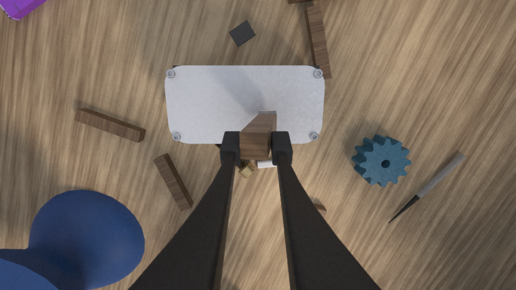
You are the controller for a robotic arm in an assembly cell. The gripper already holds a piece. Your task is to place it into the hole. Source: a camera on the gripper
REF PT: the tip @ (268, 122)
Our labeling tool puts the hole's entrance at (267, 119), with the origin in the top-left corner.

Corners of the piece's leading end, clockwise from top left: (259, 113), (276, 113), (276, 131), (259, 130)
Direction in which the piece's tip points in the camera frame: [0.14, -0.25, 0.96]
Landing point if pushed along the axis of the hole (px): (267, 119)
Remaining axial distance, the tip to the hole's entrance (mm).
Unclear from nearly end-on: probably 4 to 22 mm. A look from the side would help.
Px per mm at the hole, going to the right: 1.4
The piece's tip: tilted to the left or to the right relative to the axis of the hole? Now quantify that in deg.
8 degrees right
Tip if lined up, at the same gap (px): (268, 122)
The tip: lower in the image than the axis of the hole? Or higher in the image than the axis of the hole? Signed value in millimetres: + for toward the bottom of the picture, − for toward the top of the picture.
0.0
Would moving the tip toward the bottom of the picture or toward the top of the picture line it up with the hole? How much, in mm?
0.0 mm
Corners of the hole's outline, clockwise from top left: (258, 111), (276, 111), (276, 128), (258, 128)
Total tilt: 8 degrees
